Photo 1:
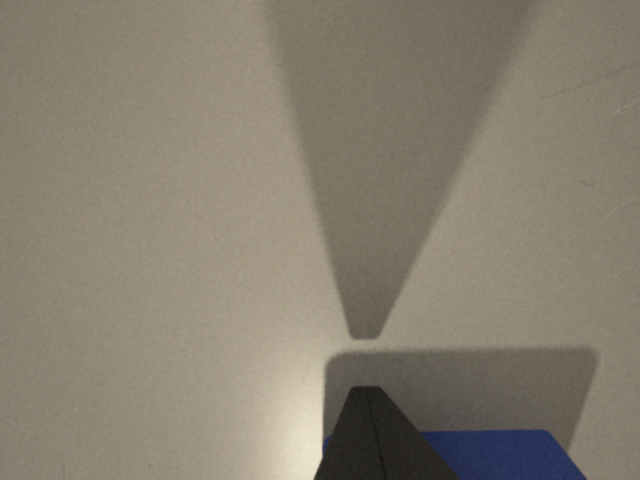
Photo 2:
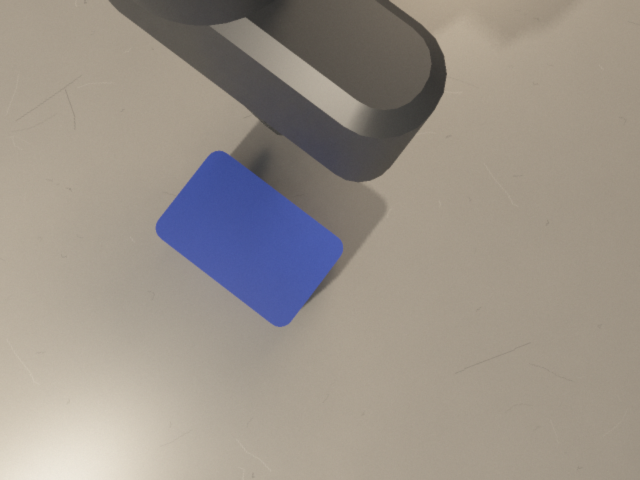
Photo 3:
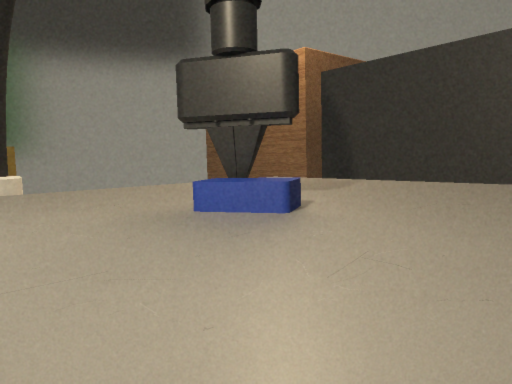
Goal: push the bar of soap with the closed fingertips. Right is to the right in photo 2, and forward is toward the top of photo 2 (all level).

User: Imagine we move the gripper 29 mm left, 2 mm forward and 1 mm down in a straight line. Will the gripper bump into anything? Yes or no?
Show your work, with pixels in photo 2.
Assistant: Path of the gripper's tip: (274, 127) to (219, 124)
Height above the table: 9 mm to 7 mm
Nothing is in the way.
Answer: No
